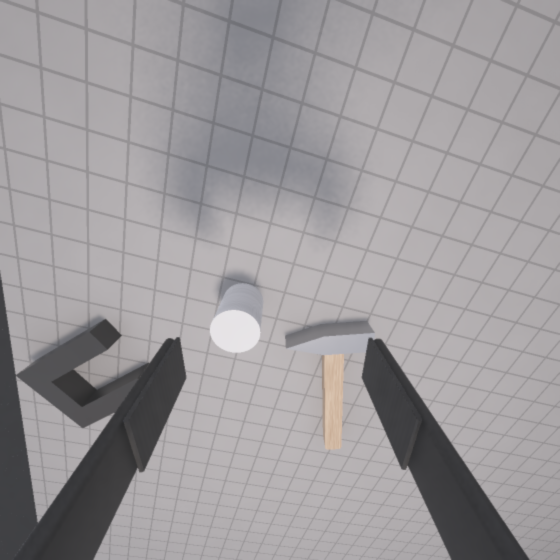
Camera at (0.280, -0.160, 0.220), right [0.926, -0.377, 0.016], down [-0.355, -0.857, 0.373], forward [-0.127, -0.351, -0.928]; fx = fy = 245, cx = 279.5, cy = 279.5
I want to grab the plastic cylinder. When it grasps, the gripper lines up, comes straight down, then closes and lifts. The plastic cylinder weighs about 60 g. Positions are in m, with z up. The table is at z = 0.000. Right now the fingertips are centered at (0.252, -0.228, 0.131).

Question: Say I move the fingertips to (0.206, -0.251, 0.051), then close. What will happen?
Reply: It's held firmly, and lifts cleanly.

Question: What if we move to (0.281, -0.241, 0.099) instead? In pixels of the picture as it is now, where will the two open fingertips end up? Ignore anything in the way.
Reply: (259, 320) and (400, 320)

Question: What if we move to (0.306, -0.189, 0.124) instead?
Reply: (261, 227) and (467, 229)
